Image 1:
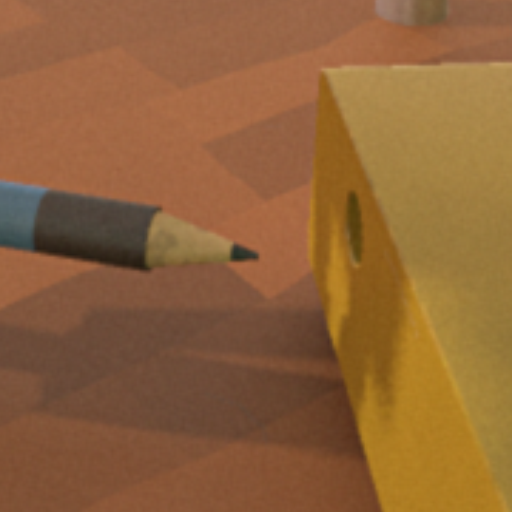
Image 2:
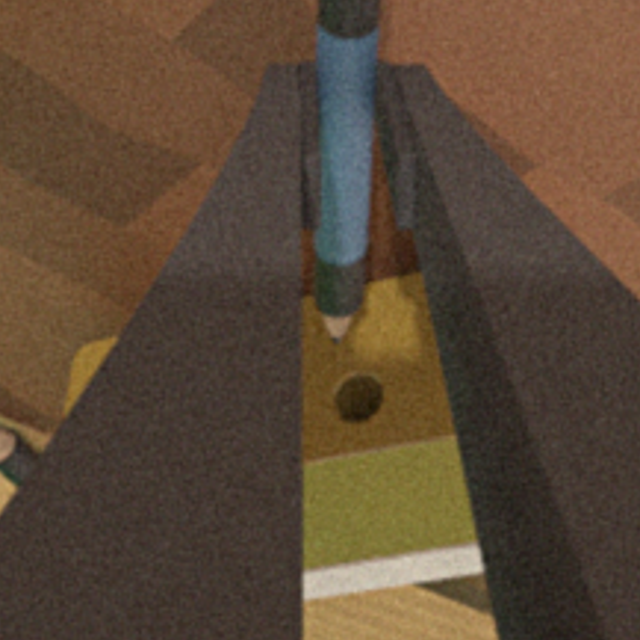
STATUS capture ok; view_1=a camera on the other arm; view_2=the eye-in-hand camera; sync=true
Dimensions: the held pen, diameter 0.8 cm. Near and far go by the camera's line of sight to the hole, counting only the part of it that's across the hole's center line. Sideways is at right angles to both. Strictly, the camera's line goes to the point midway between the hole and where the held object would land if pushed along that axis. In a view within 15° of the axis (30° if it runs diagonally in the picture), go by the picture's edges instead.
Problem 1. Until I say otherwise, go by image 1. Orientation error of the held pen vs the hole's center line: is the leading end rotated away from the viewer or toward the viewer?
Toward

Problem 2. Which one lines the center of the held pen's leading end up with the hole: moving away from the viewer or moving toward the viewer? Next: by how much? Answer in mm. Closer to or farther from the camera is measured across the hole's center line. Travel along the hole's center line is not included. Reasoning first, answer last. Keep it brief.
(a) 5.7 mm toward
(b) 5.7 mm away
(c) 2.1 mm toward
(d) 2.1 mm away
Image 1: leading end at [258, 256], hole at [353, 228]
Image 2: leading end at [336, 341], hole at [357, 397]
Let g be the gap along the axis, d the offset away from image 1's camera, and s the offset downward in image 1
s ≈ 2.7 mm
In image 1 it looks 11.5 mm out along the axis: 0.98 g + 0.21 d = 11.5
In image 2 it looks 1.6 mm across the axis (right is positive): 0.98 d - 0.17 s = 1.6
Solving: g = 11.3 mm, d = 2.1 mm
Final answer: c

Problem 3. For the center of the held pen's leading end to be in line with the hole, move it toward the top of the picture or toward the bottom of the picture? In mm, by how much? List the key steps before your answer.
Leading end at [258, 256], hole at [353, 228]
Gap along the axis ≈ 11.3 mm
Pushed straight in, it lands at [351, 251]
Its miss has a component of 23.0 px toward the bottom of the picture
Scale that way ≈ 8.39 px/mm
Offset = 23.0 / 8.39 = 2.7 mm
Final answer: 2.7 mm up

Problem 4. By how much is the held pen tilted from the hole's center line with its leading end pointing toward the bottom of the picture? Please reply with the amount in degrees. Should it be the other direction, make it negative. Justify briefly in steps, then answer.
Leading end at [258, 256]
30 mm back along its center line: [19, 216]
If it were straight, that would be at [0, 270]
The difference has a component of 53.6 px toward the top of the picture
At about 8.47 px/mm, that's 53.6 / 8.47 = 6.3 mm
Its rear end leans asin(6.3 / 30) = 12° that way, so its leading end points toward the bottom of the picture
Final answer: 12

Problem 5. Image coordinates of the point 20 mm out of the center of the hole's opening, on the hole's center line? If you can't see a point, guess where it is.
[186, 236]

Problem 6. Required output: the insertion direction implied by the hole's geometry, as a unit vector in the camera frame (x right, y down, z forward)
[0.99, -0.03, 0.16]

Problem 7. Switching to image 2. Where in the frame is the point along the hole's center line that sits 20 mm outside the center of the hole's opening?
[319, 331]

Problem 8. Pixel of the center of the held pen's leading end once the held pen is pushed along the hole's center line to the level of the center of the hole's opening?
[357, 378]
